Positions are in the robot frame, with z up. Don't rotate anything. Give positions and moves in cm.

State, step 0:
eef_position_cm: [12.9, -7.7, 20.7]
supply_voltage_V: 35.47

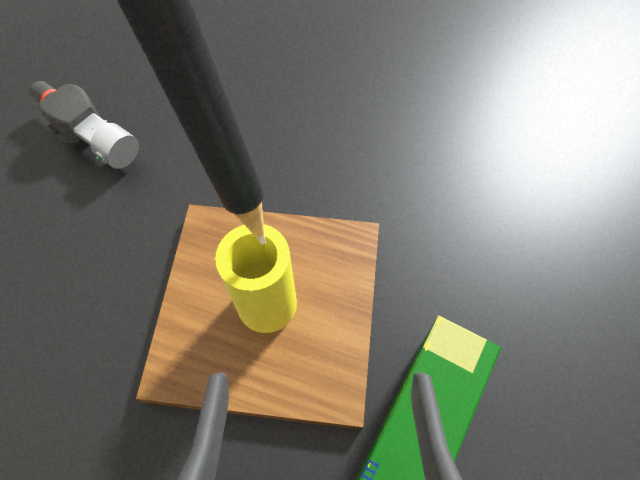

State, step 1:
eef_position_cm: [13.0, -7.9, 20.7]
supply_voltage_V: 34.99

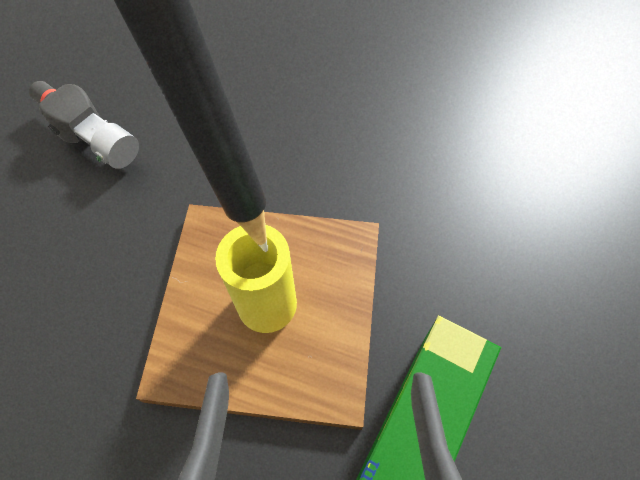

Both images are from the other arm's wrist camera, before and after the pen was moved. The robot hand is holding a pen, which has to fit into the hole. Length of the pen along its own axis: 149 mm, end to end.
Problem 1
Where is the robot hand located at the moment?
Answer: [13.0, -7.9, 20.7]

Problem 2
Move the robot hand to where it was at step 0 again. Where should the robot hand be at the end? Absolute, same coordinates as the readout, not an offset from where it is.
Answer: [12.9, -7.7, 20.7]

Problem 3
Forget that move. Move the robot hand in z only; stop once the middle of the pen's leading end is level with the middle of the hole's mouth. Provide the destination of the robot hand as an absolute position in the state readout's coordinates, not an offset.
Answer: [13.0, -7.9, 20.3]
